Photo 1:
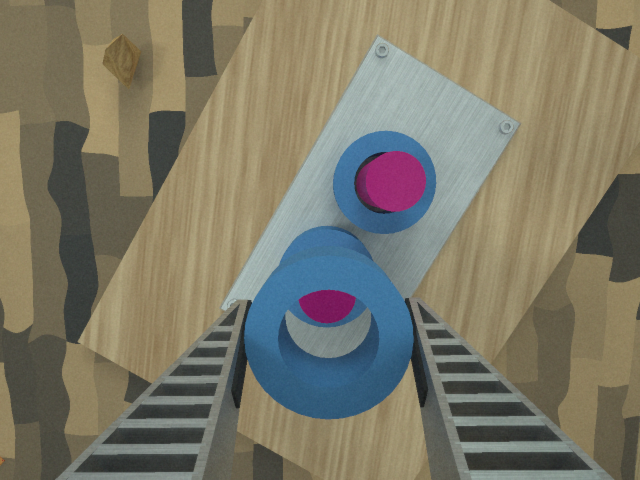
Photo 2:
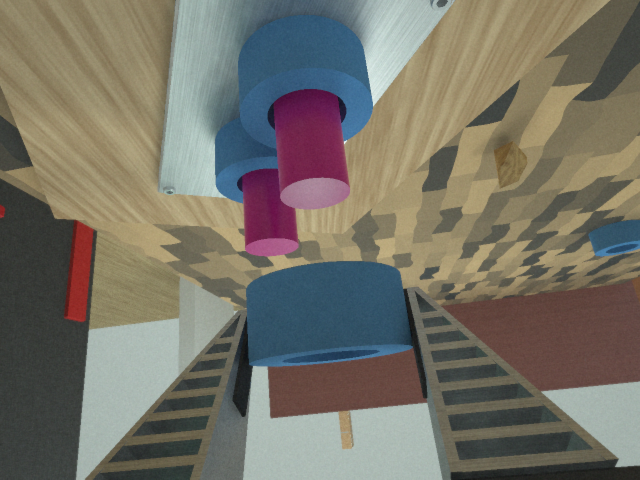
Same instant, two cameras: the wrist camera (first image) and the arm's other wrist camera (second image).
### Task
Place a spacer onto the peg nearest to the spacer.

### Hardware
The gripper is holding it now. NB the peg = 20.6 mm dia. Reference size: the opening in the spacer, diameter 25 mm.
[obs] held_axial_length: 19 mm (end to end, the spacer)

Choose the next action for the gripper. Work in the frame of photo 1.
It's lined up and straight, so guide it straight on.
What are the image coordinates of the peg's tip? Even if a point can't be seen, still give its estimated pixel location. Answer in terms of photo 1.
(327, 295)
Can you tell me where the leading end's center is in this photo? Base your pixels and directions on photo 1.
(328, 316)
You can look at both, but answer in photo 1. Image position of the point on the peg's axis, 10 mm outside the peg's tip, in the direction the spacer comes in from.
(327, 302)
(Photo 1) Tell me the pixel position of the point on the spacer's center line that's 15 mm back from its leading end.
(328, 333)
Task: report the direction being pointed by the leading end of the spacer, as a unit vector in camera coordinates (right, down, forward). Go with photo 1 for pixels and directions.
[0.02, -0.11, 0.99]
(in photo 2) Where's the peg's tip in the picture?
(315, 194)
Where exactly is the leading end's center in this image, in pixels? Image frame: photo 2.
(323, 284)
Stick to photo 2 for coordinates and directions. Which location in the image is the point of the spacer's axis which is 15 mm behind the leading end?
(329, 340)
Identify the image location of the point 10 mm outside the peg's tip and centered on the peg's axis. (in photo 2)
(318, 226)
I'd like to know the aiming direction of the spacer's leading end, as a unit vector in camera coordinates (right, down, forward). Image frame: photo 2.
[-0.10, -0.94, 0.34]
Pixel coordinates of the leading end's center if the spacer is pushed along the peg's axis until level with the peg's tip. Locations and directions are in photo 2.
(314, 195)
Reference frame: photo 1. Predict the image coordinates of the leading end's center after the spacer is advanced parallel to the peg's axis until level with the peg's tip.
(327, 294)
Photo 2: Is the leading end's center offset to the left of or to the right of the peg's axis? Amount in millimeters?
0 mm
